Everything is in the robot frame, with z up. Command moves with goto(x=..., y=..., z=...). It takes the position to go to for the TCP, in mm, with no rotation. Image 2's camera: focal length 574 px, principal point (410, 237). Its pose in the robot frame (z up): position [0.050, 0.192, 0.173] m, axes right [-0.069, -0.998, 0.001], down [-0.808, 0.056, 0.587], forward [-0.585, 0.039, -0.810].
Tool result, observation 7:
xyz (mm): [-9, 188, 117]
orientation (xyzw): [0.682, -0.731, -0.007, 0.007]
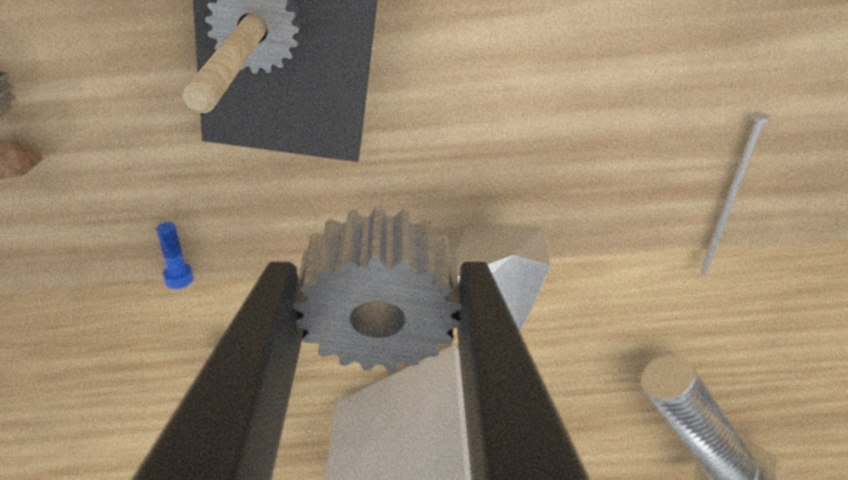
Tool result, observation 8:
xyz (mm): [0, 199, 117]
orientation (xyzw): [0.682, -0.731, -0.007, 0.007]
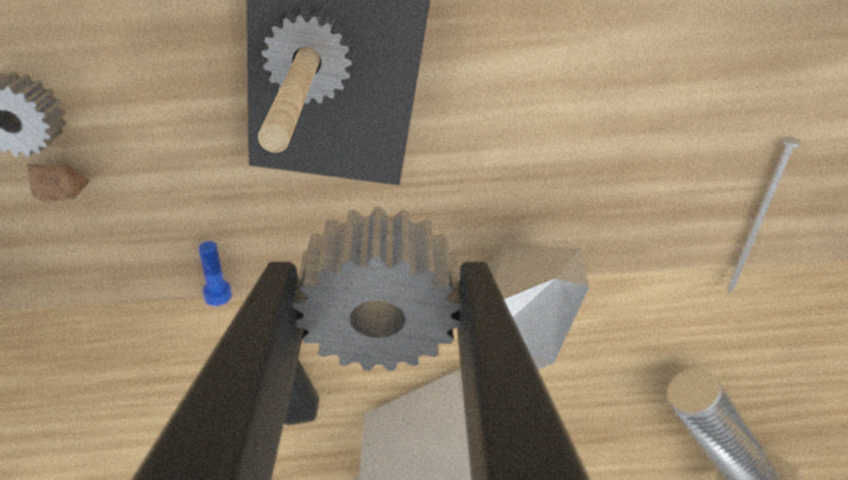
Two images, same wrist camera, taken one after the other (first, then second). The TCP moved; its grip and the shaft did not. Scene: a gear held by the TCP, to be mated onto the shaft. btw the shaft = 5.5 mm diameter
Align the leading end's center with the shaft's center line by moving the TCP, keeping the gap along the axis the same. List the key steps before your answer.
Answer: Now at [0, 199, 117]
Move by [5, 20, 0]
x: 0 + 5 = 5
y: 199 + 20 = 219
z: 117 + 0 = 117
So: goto(x=5, y=219, z=117)
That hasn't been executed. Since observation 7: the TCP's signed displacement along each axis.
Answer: [9, 11, 0]
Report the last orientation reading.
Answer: [0.682, -0.731, -0.007, 0.007]
